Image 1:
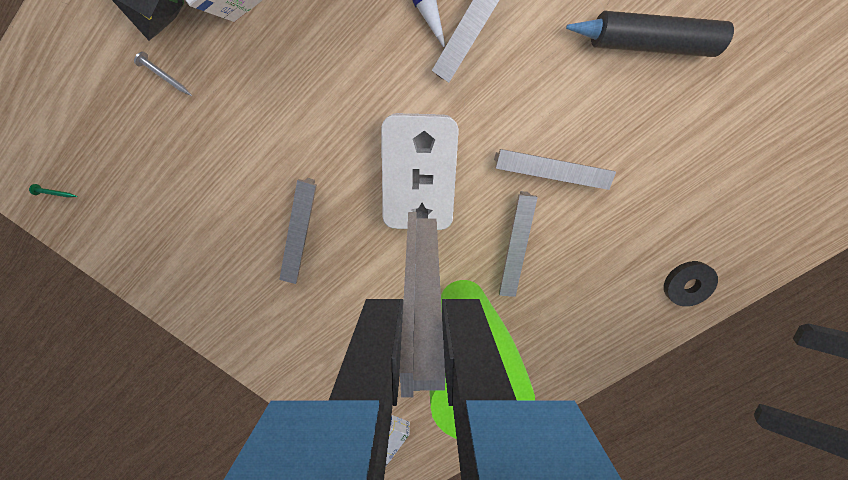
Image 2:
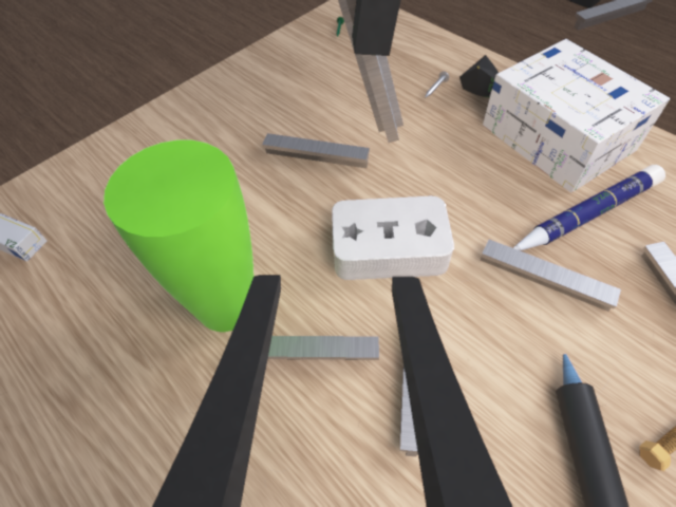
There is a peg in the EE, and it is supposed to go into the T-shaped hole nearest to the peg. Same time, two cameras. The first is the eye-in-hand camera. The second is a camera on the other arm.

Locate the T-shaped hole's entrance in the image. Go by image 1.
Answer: (422, 179)

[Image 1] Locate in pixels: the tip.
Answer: (422, 223)

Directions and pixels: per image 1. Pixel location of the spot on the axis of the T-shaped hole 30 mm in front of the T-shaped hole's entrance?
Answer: (422, 191)

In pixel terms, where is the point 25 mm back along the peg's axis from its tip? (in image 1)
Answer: (422, 258)

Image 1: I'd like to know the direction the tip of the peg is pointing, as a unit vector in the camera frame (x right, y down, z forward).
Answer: [0.00, -0.62, 0.78]

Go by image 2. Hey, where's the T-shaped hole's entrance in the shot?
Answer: (388, 229)

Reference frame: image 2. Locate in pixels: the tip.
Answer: (392, 132)

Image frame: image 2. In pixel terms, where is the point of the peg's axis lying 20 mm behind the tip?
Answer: (383, 102)

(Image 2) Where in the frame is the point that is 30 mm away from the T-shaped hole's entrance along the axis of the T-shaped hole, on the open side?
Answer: (390, 199)

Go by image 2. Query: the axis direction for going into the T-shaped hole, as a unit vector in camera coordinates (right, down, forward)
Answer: [0.03, 0.57, 0.82]

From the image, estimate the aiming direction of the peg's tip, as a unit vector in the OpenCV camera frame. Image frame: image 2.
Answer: [0.29, 0.53, 0.80]

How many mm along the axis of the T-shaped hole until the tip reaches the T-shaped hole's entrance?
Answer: 80.7 mm

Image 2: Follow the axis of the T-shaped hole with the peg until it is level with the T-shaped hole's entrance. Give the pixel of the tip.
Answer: (384, 229)

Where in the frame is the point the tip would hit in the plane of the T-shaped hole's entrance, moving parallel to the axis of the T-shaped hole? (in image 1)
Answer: (422, 182)

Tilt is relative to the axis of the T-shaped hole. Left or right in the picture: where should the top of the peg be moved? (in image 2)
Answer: Right

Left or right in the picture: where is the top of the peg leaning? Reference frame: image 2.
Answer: Left

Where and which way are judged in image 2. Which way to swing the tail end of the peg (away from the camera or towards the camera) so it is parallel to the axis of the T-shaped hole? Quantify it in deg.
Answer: 3° away

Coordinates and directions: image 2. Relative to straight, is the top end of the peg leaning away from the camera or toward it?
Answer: It leans 3 degrees toward the camera.

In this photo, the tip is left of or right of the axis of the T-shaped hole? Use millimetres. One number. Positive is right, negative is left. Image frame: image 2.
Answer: -2.2

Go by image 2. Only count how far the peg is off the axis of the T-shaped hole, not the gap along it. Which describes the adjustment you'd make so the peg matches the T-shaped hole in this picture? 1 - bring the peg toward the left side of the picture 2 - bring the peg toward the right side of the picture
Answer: 2

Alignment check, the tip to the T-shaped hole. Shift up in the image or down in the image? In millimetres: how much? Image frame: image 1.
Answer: 2.2 mm up

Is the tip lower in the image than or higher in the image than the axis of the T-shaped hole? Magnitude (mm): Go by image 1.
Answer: 2.2 mm lower
